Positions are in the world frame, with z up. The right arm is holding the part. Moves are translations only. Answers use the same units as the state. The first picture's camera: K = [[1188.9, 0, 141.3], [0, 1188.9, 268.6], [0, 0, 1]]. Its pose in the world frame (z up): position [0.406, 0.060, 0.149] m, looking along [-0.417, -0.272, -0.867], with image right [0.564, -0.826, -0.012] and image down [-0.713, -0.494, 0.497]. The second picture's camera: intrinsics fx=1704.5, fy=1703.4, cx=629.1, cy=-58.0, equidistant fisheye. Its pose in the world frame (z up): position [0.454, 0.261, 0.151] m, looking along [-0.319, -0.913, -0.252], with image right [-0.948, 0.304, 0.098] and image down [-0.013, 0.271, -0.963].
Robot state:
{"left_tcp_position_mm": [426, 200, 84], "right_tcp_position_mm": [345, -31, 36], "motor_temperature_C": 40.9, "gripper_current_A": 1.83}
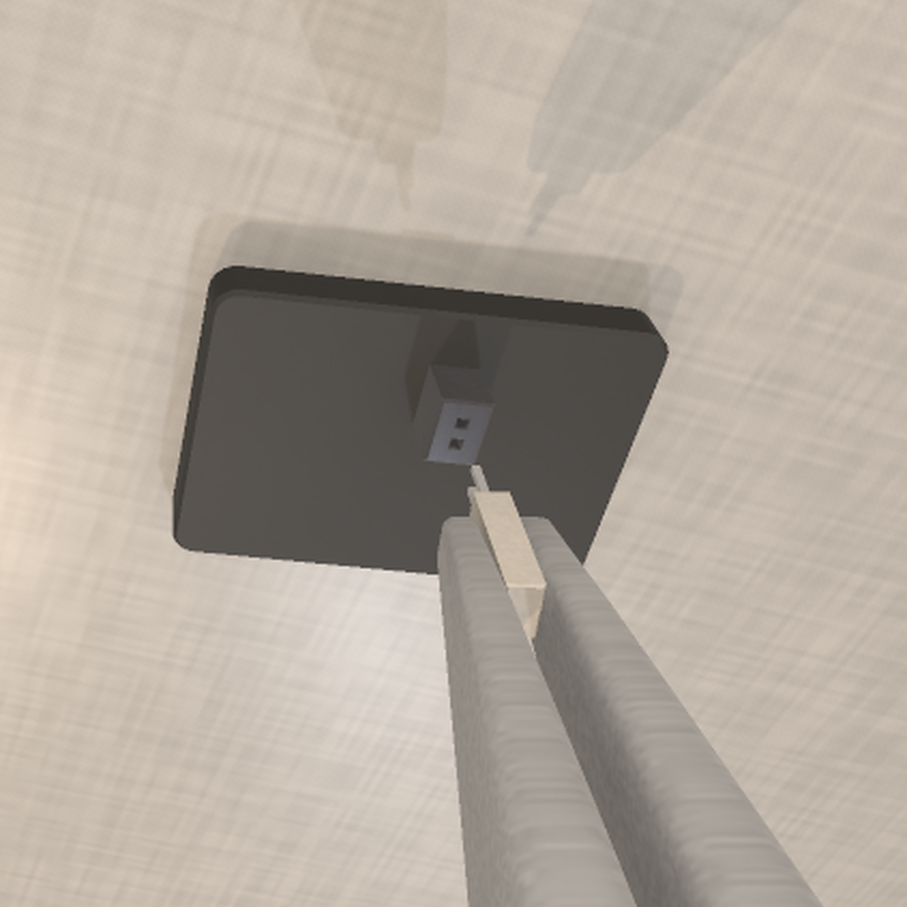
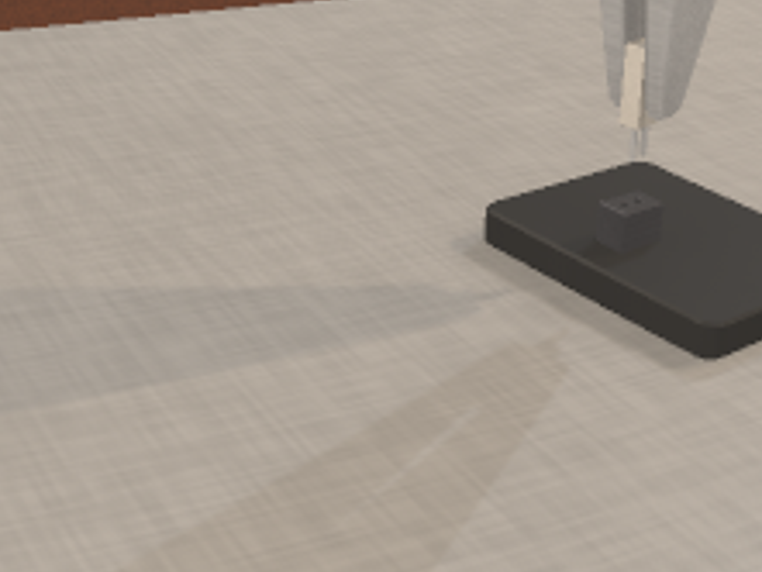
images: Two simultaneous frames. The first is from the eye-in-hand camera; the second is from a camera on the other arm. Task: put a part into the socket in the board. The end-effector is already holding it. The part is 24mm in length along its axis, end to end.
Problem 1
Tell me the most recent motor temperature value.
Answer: 40.9 C
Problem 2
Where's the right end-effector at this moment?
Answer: [345, -31, 36]
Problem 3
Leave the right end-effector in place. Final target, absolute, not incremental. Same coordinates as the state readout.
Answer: [345, -31, 36]
